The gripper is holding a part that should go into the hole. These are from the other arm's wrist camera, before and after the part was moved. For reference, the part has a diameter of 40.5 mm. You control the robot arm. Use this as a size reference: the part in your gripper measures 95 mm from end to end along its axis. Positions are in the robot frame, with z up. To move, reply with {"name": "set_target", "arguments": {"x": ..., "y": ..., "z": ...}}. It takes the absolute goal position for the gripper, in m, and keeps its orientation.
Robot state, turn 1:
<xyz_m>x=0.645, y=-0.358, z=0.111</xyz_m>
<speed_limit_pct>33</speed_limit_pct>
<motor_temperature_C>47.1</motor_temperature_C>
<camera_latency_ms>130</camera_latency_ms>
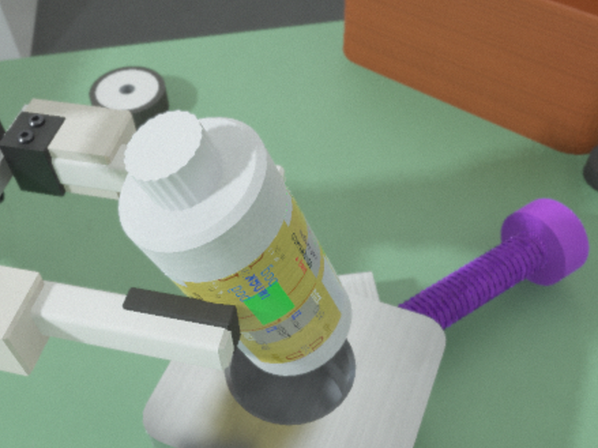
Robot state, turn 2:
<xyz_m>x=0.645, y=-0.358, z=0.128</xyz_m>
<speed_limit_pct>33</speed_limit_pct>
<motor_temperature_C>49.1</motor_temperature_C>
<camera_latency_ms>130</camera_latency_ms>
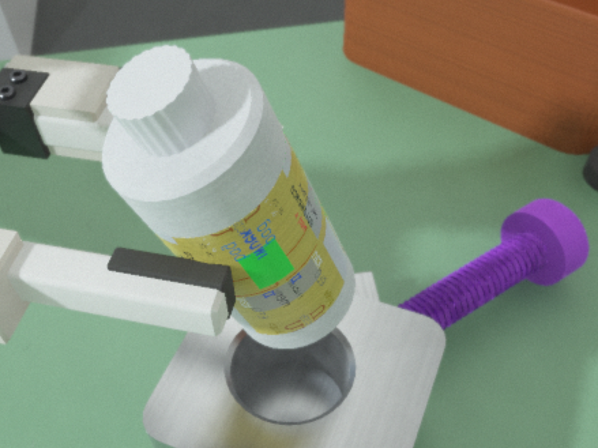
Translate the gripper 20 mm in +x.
{"name": "set_target", "arguments": {"x": 0.665, "y": -0.358, "z": 0.128}}
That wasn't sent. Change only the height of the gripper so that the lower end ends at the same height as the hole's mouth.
{"name": "set_target", "arguments": {"x": 0.645, "y": -0.358, "z": 0.103}}
